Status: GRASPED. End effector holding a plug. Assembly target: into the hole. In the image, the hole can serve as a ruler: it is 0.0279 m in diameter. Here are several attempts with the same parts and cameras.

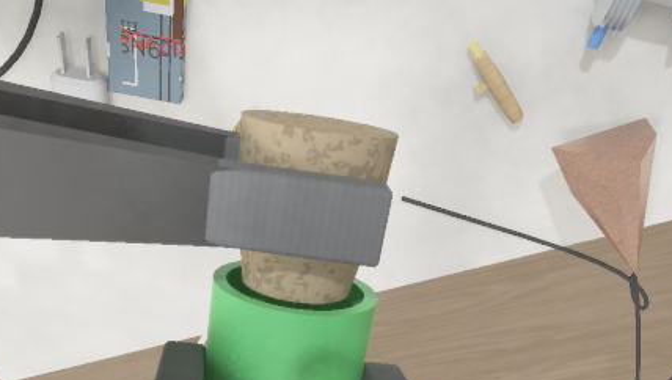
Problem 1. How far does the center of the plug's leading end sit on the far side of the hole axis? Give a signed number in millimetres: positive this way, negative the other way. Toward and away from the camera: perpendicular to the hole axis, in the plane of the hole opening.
0.0

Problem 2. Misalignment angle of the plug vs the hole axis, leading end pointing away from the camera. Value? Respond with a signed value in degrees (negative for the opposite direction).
0

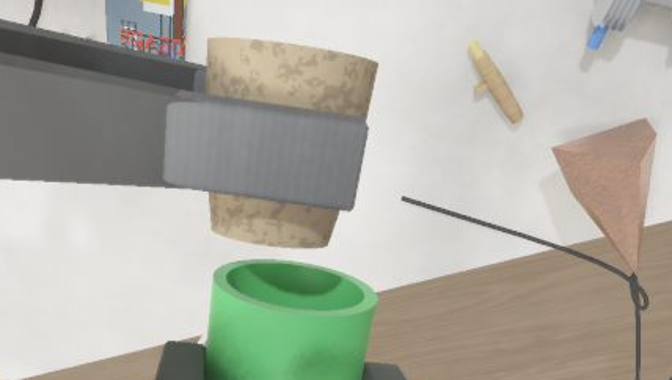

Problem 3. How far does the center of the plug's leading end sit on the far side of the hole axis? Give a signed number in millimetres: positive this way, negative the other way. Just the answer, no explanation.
-8.0

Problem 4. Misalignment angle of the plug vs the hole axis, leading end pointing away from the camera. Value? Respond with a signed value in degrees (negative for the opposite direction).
-5

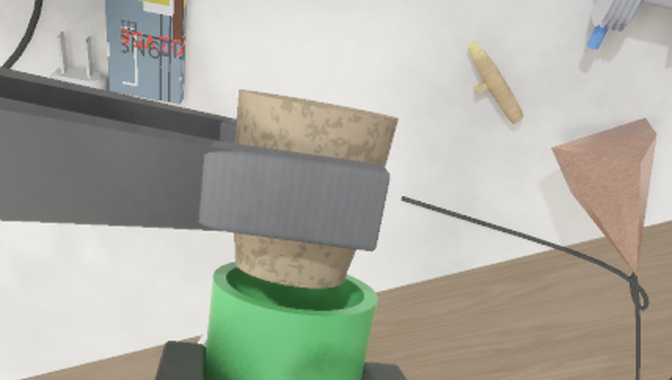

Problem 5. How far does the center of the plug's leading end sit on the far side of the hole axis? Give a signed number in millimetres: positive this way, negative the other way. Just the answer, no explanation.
-1.9

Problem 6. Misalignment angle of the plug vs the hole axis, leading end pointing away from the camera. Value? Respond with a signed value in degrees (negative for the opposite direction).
-2
